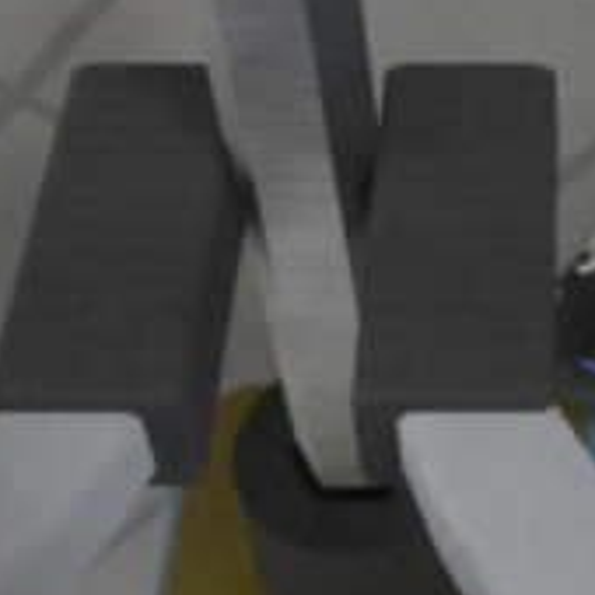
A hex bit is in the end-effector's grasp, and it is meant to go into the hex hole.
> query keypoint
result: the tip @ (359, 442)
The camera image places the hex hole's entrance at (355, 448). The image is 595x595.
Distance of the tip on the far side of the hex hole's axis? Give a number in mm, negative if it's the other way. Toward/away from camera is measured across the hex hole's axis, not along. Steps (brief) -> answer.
Tip at (359, 442), hex hole at (355, 448)
Gap along the axis ≈ 3.4 mm
Pushed straight in, it lands at (364, 471)
Its miss has a component of 23.3 px to the near side
Scale that way ≈ 11.79 px/mm
Offset = 23.3 / 11.79 = 2.0 mm
Answer: -2.0
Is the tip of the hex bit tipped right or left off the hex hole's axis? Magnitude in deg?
1° right
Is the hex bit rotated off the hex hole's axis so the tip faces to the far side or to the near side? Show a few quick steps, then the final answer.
Tip at (359, 442)
30 mm back along its center line: (306, 158)
If it were straight, that would be at (312, 125)
The difference has a component of 30.9 px to the near side
At about 12.75 px/mm, that's 30.9 / 12.75 = 2.4 mm
Its back end leans asin(2.4 / 30) = 5° that way, so its tip points to the far side
Answer: far side
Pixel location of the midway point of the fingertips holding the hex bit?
(320, 110)
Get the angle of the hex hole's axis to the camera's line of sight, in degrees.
36
